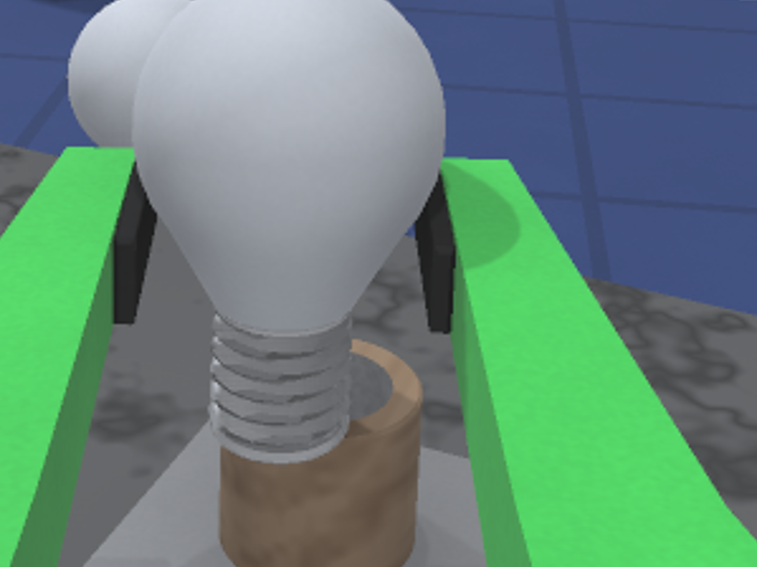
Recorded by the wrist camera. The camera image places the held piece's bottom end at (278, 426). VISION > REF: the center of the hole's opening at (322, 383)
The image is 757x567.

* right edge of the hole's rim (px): (393, 386)
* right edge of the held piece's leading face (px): (346, 428)
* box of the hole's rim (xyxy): [252, 347, 393, 422]
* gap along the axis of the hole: 0.2 mm
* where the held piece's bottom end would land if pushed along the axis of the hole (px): (278, 427)
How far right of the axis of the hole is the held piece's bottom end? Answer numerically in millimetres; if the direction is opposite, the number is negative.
-4.3
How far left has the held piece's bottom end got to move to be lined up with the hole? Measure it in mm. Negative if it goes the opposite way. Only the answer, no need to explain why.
-4.3
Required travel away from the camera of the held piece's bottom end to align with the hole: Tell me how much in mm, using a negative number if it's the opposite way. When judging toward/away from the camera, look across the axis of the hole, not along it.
8.5
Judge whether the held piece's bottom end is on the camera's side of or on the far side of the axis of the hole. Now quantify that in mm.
camera's side, 8.5 mm
